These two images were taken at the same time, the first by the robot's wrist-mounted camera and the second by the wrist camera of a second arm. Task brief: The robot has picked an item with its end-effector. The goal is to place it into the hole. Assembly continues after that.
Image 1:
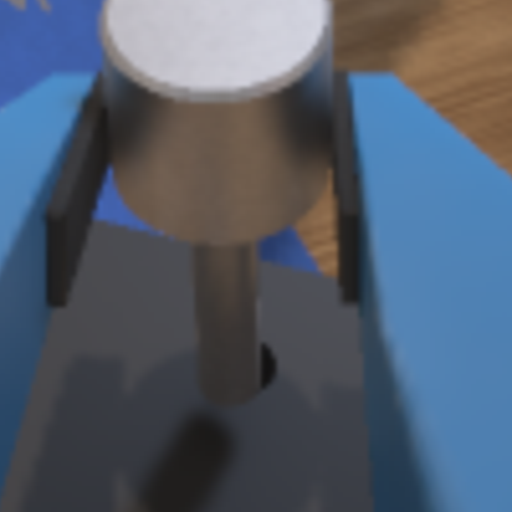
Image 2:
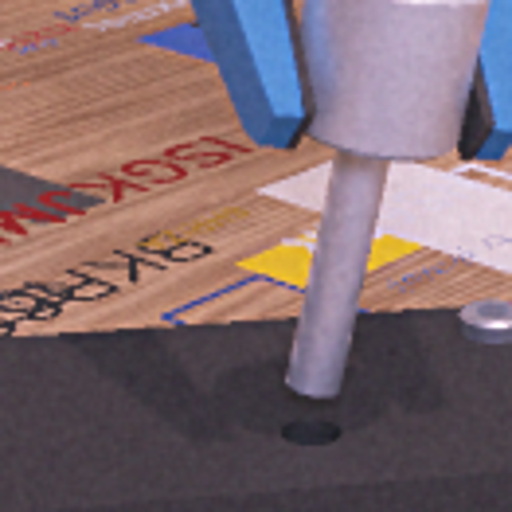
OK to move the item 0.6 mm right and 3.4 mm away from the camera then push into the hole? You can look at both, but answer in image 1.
Not yet. Tilt the item's back end 11° right, pivoting on its tip. Then make that move, and guide it straight in.
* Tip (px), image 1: [229, 381]
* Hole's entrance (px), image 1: [243, 364]
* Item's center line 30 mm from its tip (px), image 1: [218, 70]
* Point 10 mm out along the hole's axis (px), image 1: [267, 279]
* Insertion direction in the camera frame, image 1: [-0.18, 0.70, 0.69]
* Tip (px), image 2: [312, 384]
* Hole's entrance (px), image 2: [310, 432]
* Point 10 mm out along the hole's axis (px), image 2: [312, 313]
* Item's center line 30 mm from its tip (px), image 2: [391, 26]
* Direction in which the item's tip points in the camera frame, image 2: [-0.21, 0.93, 0.30]
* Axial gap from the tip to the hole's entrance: 2.5 mm
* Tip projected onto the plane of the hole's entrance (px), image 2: [312, 413]
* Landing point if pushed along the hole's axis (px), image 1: [224, 401]
